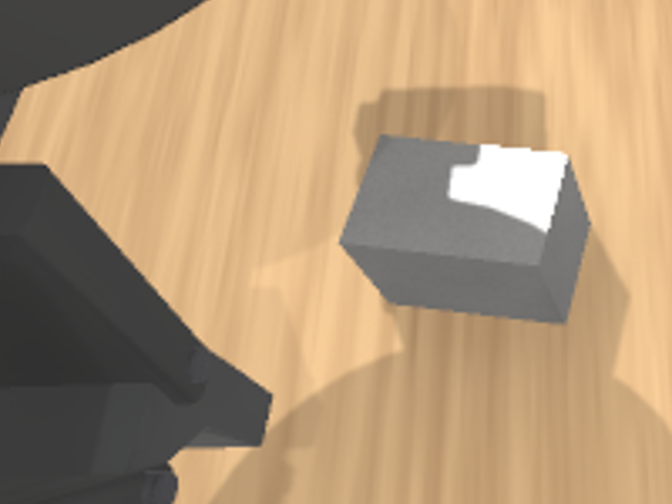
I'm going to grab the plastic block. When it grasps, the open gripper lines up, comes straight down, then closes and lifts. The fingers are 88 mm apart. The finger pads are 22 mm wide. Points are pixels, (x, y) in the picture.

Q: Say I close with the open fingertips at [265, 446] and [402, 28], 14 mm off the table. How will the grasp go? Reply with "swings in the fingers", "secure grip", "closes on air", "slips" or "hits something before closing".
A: secure grip
